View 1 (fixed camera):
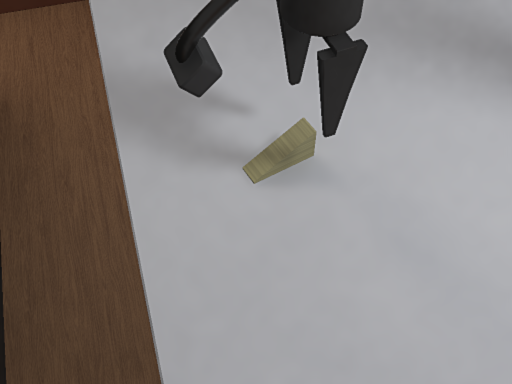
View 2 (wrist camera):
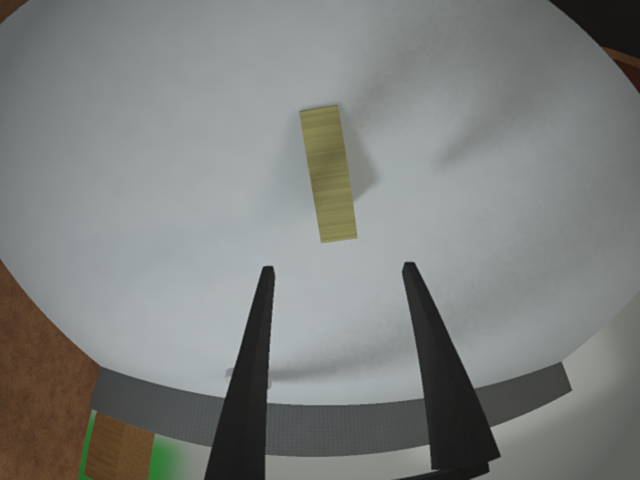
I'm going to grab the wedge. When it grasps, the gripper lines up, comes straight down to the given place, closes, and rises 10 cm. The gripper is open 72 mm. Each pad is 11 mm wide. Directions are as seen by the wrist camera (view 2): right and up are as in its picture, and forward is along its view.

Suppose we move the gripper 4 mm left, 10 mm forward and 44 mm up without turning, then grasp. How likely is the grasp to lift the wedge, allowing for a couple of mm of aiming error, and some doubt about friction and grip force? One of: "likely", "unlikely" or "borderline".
borderline

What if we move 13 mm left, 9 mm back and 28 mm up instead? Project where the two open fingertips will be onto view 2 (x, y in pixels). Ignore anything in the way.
(247, 220) and (384, 216)

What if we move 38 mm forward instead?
(283, 264) and (386, 261)

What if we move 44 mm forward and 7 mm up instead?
(284, 254) and (384, 251)

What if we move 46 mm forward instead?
(284, 263) and (383, 260)

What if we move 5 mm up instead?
(274, 261) and (403, 257)

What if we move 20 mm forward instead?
(280, 267) and (393, 264)

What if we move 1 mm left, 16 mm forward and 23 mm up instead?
(277, 229) and (393, 227)
